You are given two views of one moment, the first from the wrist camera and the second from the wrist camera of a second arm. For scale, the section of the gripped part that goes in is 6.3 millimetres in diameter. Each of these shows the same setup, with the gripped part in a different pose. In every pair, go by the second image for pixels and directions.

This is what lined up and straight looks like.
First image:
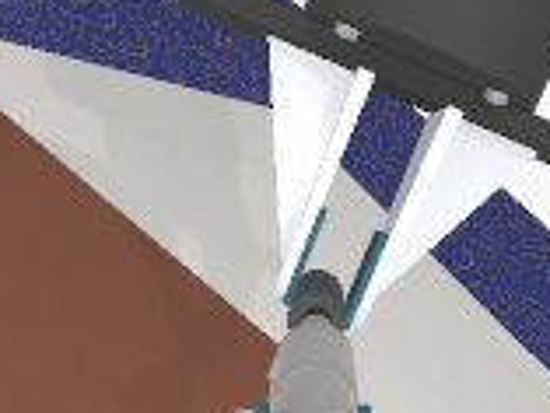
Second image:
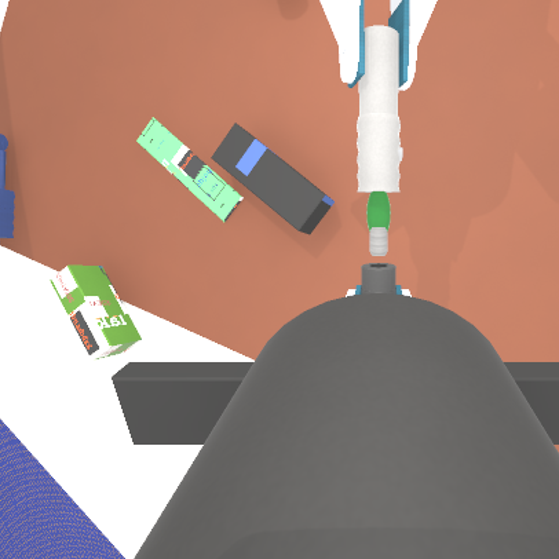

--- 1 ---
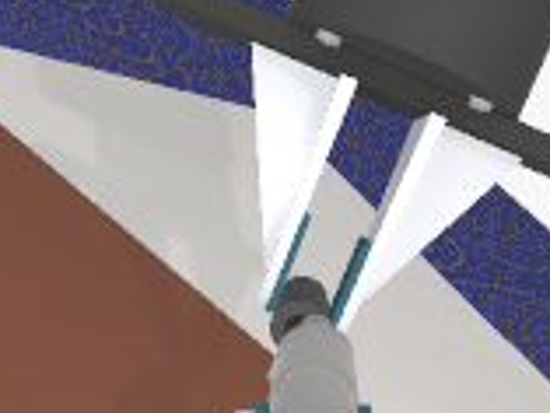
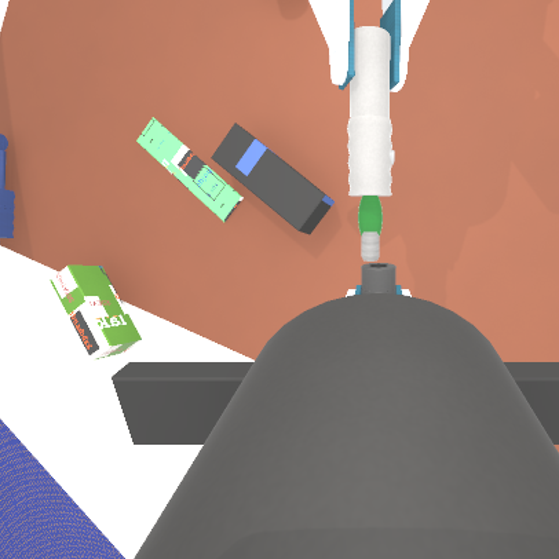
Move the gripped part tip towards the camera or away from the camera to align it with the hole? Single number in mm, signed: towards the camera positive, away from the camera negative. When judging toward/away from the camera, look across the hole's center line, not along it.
-2.5

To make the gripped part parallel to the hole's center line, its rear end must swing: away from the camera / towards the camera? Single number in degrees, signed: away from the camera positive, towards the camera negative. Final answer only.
0.0
